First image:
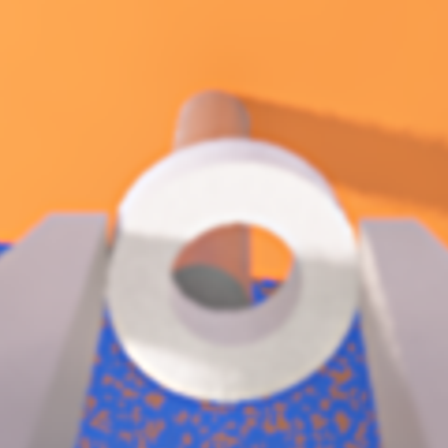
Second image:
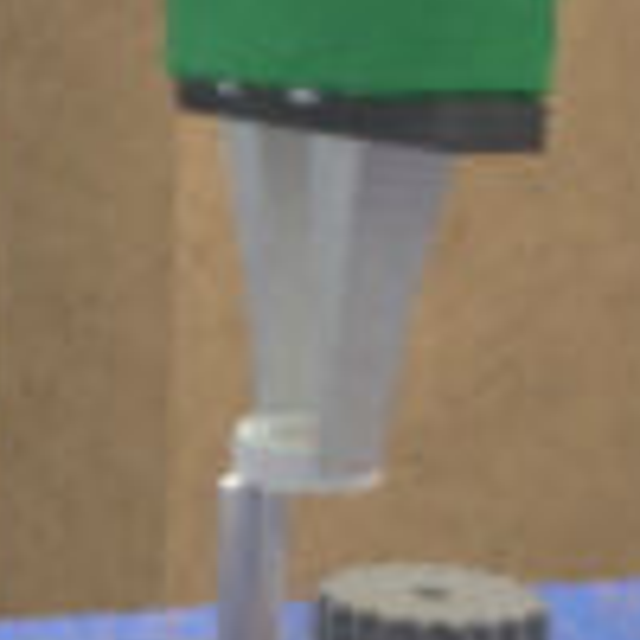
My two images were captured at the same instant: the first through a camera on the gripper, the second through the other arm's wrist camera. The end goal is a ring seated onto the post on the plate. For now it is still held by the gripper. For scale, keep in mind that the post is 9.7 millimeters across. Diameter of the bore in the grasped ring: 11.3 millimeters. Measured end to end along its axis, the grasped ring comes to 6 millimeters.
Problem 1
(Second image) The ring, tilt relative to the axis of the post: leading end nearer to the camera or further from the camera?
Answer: Further
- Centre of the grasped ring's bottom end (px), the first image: [229, 253]
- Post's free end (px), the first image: [198, 314]
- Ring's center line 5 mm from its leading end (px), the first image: [234, 279]
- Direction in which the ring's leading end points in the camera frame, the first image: [-0.10, -0.18, 0.98]
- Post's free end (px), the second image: [255, 482]
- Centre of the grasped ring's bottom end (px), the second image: [306, 472]
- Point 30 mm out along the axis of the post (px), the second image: [263, 280]
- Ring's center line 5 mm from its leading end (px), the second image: [307, 439]
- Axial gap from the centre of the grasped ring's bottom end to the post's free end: 1.9 mm
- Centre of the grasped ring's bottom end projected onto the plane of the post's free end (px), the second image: [305, 485]
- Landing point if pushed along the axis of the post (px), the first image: [230, 243]

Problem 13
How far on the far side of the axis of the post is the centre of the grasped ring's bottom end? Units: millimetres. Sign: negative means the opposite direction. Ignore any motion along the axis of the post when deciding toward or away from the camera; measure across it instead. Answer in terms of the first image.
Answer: -6.9

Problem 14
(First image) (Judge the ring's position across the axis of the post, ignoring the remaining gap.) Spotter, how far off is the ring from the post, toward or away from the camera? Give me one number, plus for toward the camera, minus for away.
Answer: +6.9 mm
